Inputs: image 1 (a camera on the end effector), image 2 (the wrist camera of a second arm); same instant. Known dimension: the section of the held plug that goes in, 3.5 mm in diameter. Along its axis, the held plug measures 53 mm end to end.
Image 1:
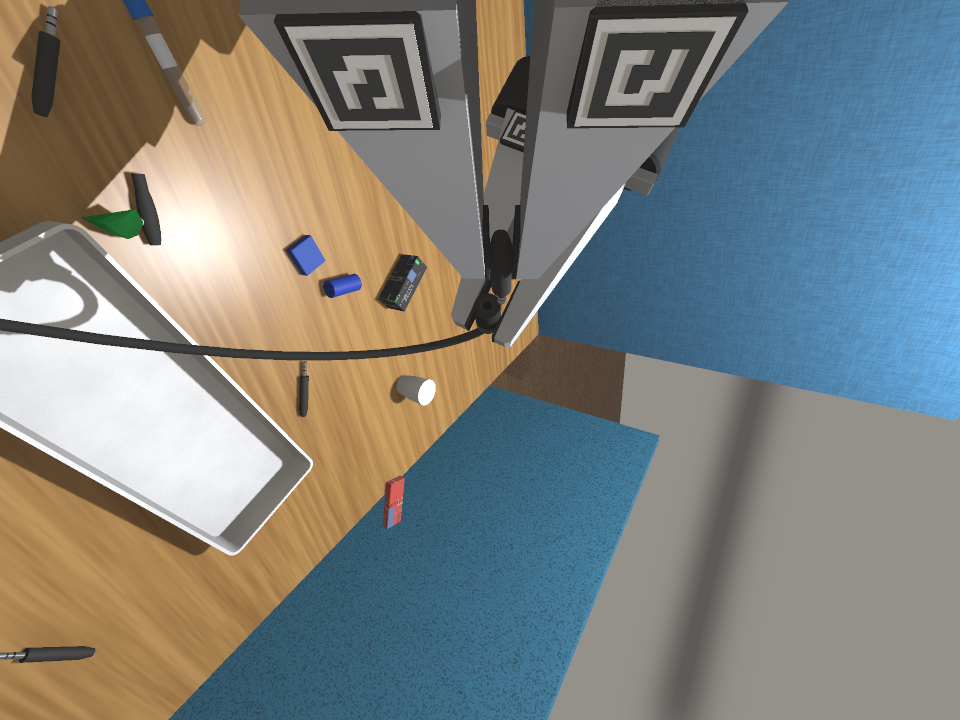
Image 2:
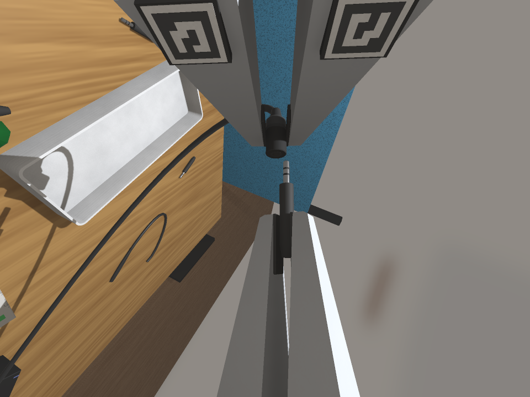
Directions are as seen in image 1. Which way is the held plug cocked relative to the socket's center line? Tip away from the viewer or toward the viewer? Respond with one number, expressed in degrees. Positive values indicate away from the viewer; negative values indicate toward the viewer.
1

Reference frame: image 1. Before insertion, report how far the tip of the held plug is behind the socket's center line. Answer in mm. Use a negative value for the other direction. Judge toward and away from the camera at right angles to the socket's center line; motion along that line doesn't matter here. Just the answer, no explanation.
0

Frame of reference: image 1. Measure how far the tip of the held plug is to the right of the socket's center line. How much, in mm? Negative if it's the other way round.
6

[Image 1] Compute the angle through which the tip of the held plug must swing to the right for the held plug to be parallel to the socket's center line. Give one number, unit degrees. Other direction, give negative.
-1
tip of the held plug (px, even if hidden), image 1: (501, 301)
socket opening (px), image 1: (487, 305)
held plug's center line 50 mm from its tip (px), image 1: (500, 241)
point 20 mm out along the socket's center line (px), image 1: (486, 287)
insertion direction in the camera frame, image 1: [0.04, 0.24, 0.97]
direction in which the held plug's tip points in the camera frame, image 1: [0.06, 0.23, 0.97]
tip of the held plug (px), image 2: (286, 161)
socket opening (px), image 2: (276, 154)
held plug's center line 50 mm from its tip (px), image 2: (287, 251)
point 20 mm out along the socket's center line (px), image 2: (276, 186)
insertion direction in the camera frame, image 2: [0.01, -0.96, 0.27]
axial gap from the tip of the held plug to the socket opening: 6 mm
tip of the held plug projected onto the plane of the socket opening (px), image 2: (286, 152)
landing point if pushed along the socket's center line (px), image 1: (501, 305)
